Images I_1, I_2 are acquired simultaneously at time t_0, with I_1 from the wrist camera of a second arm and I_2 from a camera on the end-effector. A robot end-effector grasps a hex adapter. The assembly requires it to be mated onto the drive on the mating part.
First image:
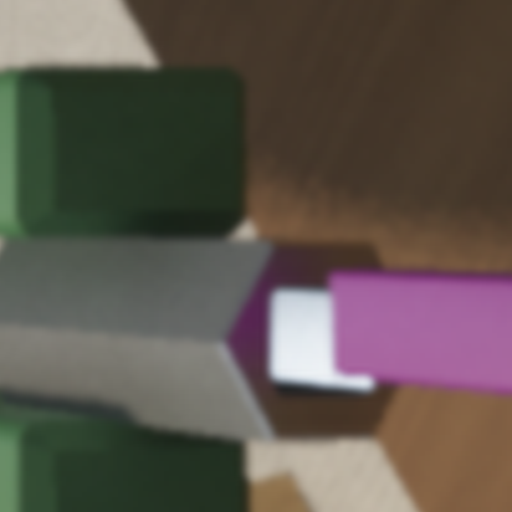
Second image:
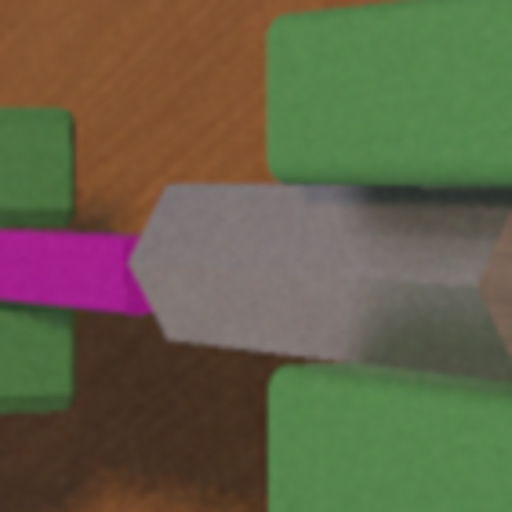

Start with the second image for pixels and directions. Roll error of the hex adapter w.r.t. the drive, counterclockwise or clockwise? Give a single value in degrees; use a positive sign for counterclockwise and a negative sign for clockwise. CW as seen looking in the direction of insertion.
0
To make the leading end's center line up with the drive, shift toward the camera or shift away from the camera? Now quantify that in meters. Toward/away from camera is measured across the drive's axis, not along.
0.000 m
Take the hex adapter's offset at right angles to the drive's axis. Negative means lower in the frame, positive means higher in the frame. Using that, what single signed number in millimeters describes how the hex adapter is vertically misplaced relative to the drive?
+1 mm
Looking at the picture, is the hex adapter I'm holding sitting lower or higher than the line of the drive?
higher
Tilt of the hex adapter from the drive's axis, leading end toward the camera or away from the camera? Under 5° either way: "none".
none
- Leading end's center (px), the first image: (323, 341)
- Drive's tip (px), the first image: (377, 323)
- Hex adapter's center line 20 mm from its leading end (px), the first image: (163, 328)
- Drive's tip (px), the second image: (157, 274)
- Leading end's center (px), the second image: (204, 261)
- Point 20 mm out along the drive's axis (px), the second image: (318, 287)
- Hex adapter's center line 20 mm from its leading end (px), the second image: (377, 271)
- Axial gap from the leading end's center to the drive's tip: 0.006 m
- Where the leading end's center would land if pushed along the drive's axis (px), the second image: (158, 258)
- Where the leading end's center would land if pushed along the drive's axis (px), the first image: (379, 346)
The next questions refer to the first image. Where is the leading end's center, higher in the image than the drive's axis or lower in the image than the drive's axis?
Lower
